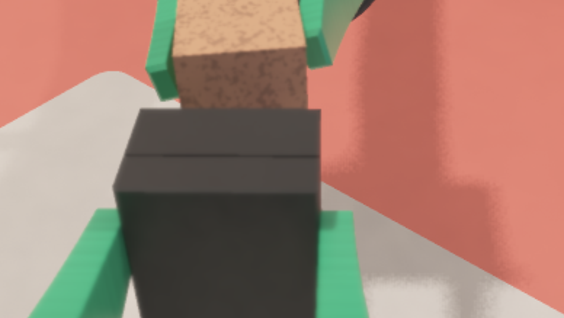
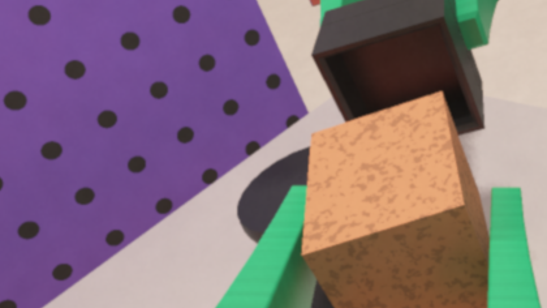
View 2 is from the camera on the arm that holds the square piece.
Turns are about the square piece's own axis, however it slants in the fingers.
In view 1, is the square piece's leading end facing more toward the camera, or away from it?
toward
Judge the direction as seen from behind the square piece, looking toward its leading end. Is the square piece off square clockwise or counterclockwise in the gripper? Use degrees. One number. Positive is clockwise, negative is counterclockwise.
-14.7
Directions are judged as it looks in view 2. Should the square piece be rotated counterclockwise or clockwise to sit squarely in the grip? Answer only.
clockwise
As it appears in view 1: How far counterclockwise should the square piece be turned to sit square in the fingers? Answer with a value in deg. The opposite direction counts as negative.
14.7
